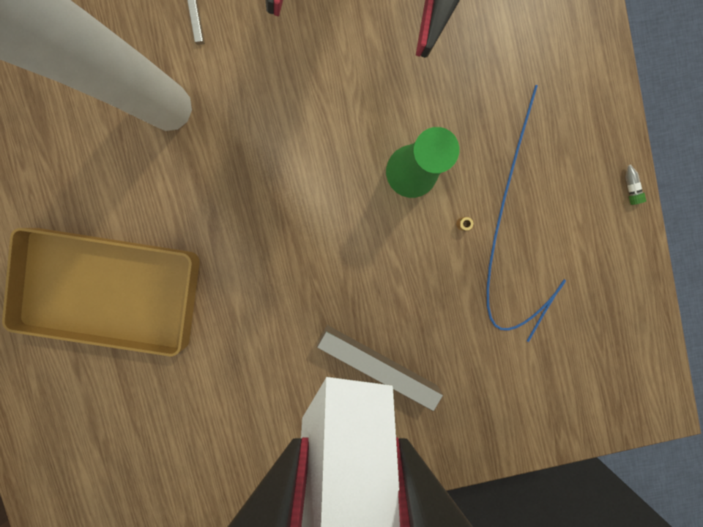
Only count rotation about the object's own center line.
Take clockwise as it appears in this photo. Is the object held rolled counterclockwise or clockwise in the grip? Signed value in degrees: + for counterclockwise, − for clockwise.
-17
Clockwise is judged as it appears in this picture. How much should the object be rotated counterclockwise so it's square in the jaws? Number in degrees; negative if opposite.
+17
